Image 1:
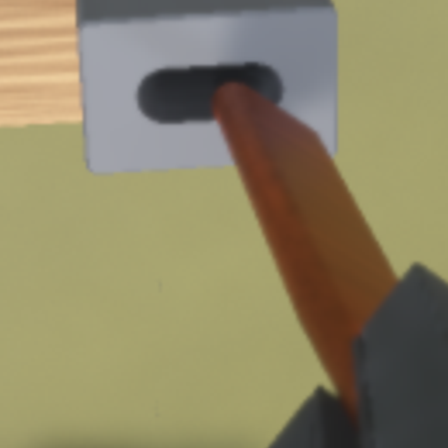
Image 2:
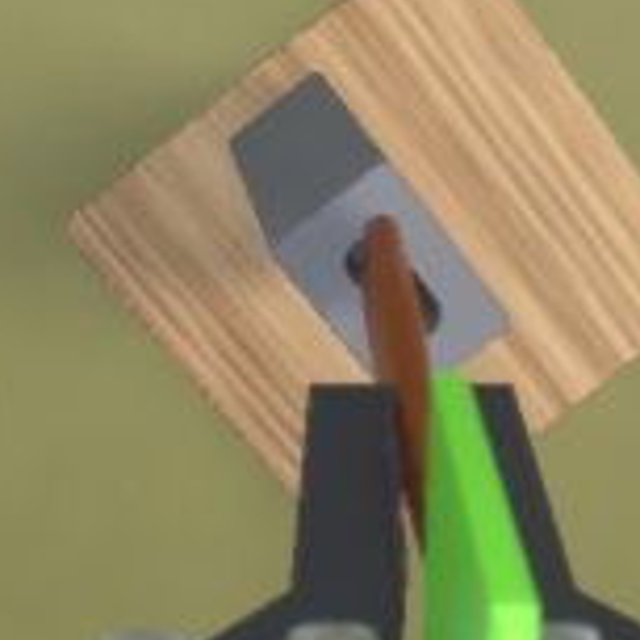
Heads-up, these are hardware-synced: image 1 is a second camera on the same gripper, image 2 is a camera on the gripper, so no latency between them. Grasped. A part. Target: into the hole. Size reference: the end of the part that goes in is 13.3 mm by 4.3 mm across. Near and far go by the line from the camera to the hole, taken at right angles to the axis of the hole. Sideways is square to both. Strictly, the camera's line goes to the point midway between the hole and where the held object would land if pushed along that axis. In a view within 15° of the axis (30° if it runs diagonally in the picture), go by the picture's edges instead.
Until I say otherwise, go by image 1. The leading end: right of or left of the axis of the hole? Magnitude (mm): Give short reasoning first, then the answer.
Leading end at [259, 108], hole at [210, 93]
Gap along the axis ≈ 2.2 mm
Pushed straight in, it lands at [256, 98]
Its miss has a component of 44.0 px right
Scale that way ≈ 9.38 px/mm
Offset = 44.0 / 9.38 = 4.7 mm
Answer: 4.7 mm right

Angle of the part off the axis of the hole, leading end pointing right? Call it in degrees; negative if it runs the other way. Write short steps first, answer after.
Leading end at [259, 108]
30 mm back along its center line: [328, 251]
If it were straight, that would be at [304, 278]
The difference has a component of 28.8 px right
At about 11.63 px/mm, that's 28.8 / 11.63 = 2.5 mm
Its rear end leans asin(2.5 / 30) = 5° that way, so its leading end points left
Answer: -5

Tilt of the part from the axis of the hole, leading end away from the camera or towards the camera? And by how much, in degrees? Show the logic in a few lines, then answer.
Leading end at [259, 108]
30 mm back along its center line: [328, 251]
If it were straight, that would be at [304, 278]
The difference has a component of 19.2 px towards the camera
At about 9.75 px/mm, that's 19.2 / 9.75 = 2.0 mm
Its rear end leans asin(2.0 / 30) = 4° that way, so its leading end points away from the camera
Answer: 4 degrees away

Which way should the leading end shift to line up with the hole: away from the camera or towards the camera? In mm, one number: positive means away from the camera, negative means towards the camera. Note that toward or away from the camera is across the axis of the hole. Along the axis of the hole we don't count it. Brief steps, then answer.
Image 1: leading end at [259, 108], hole at [210, 93]
Image 2: leading end at [378, 259], hole at [393, 289]
Let g be the gap along the axis, d the offset away from image 1's camera, and s the offset to the right in image 1
s ≈ 4.7 mm
In image 1 it looks 2.5 mm out along the axis: 0.49 g + 0.87 d - 0.03 s = 2.5
In image 2 it looks 0.3 mm across the axis (right is positive): 0.95 d - 0.31 s = 0.3
Solving: g = 2.1 mm, d = 1.8 mm
Answer: -1.8

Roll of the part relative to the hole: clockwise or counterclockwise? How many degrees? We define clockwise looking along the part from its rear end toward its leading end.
38 degrees clockwise
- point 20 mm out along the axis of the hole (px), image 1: [231, 195]
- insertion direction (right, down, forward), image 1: [-0.03, -0.34, 0.94]
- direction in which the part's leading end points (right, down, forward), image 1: [-0.09, -0.26, 0.96]
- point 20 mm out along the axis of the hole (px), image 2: [423, 338]
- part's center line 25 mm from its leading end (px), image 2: [391, 320]
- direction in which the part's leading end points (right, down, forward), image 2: [0.00, -0.33, 0.95]
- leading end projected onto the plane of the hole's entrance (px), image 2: [375, 254]
